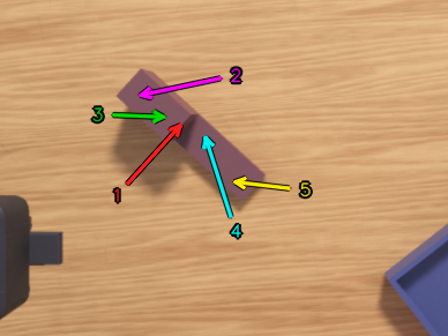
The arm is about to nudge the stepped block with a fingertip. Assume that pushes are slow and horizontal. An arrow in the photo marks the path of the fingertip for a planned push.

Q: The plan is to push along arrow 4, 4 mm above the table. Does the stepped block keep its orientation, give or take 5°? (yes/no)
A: no

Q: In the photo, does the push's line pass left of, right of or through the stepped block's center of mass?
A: Right of it

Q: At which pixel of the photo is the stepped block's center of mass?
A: (173, 117)
